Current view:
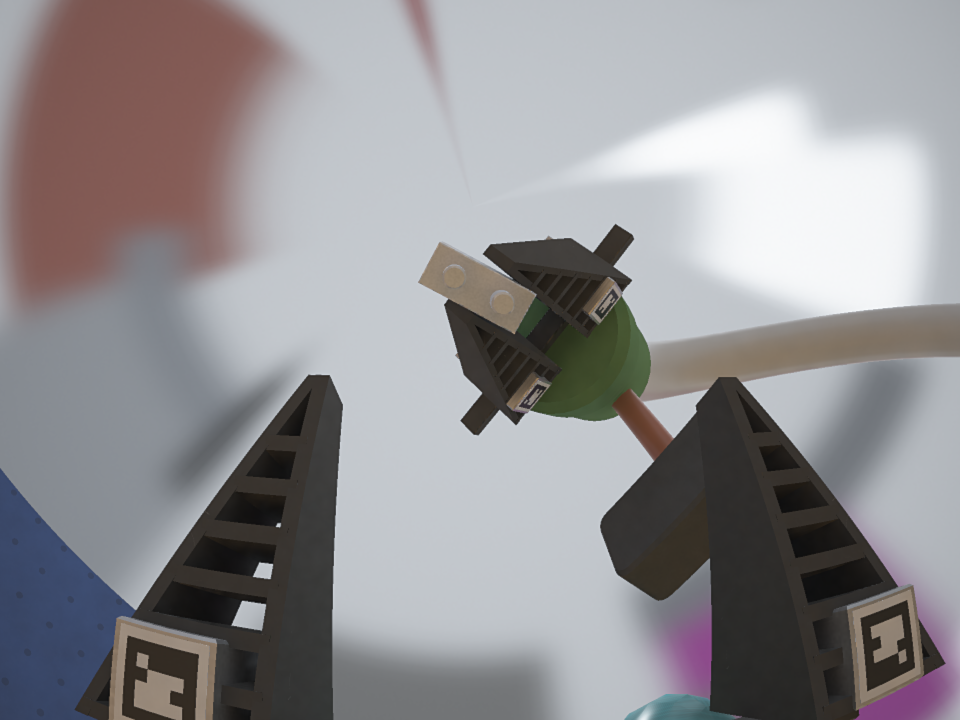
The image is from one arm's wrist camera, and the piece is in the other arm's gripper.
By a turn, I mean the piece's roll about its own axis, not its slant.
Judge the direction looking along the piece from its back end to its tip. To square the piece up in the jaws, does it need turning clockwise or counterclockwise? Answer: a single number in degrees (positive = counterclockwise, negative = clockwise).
9

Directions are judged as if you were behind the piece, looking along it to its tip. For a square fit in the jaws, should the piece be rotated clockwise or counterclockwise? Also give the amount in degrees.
9° counterclockwise
